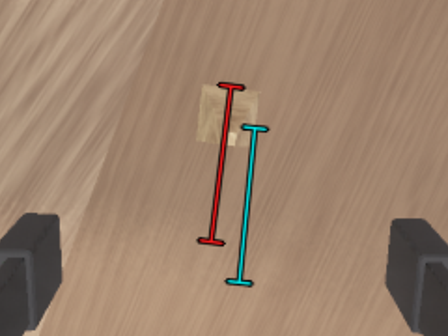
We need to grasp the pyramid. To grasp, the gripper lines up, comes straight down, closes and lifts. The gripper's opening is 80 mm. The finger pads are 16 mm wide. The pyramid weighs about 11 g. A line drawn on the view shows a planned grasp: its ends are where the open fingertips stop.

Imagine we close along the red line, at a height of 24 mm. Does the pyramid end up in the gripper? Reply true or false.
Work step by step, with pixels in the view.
Open fingertips: (211, 241) and (231, 86)
Way in: clear.
The fingers overlap it by 24 mm from their tips.
Width at the pads: 17 mm
Once gripped, the pads press on it about 15° from head-on.
Weight: about 11 g
Center of mass: (228, 122), 1 mm horizontally from the middle of where it's gripped
The pads can hold that.
Answer: true
